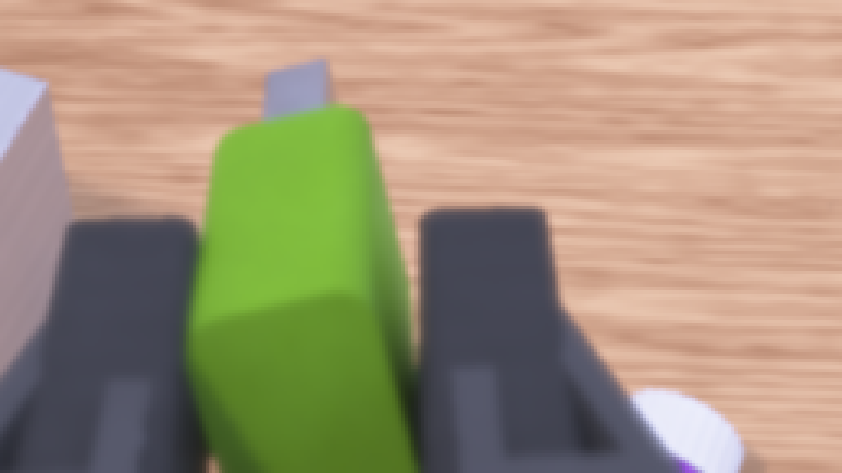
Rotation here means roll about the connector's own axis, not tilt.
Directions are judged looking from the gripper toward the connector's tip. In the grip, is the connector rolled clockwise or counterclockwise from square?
counterclockwise
